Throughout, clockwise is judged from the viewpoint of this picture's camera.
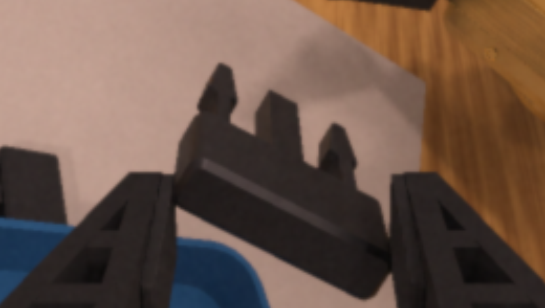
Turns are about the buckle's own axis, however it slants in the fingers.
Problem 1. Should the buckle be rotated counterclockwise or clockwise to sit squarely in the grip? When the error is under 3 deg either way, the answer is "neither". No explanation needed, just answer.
counterclockwise
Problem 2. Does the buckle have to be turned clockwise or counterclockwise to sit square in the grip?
counterclockwise
